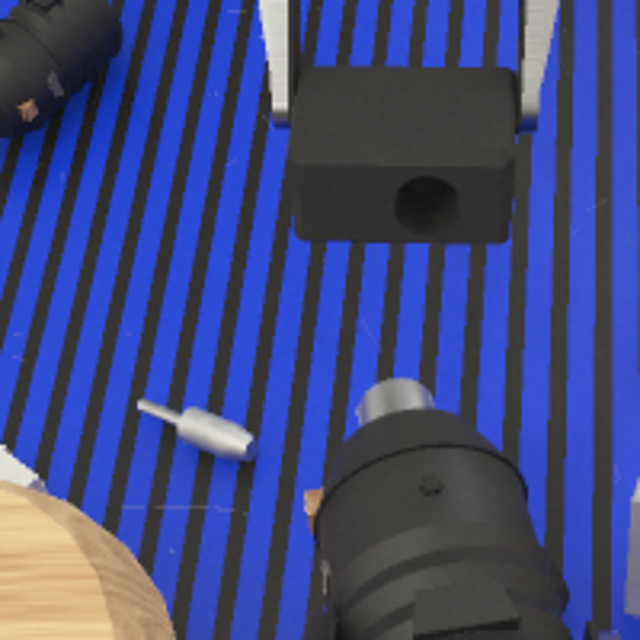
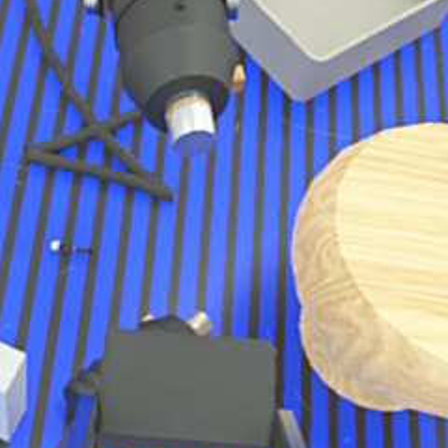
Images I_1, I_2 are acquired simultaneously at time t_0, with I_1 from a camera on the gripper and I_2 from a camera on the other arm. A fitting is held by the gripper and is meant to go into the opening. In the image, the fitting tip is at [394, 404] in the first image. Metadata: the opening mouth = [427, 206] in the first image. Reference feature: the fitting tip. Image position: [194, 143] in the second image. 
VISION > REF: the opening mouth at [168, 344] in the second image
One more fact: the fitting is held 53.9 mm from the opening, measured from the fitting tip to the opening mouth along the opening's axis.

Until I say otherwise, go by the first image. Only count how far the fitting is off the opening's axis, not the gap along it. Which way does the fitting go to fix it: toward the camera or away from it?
Away from the camera, 5.0 mm.

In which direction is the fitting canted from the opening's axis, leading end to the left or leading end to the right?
left

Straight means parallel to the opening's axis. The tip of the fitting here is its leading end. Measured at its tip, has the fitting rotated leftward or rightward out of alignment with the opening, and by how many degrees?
Leftward, 13°

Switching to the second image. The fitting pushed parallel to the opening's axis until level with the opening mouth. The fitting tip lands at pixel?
[181, 337]

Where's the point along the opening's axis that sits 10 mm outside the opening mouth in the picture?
[170, 306]

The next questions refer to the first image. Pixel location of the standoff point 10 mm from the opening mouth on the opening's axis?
[424, 243]

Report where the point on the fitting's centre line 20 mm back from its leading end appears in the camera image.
[418, 504]

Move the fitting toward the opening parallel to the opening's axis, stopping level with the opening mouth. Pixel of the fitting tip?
[410, 181]

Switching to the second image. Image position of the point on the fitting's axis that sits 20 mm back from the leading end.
[181, 79]

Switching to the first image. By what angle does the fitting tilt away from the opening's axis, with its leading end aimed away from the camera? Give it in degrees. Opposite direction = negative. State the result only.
0

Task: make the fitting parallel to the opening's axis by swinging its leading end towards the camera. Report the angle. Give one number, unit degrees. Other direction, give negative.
0

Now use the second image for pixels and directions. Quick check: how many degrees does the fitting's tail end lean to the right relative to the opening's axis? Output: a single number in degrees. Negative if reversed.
-13

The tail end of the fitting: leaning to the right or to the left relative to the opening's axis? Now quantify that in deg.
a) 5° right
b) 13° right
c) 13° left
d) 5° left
c

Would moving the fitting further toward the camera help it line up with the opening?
No

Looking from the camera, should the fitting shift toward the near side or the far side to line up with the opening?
Far side
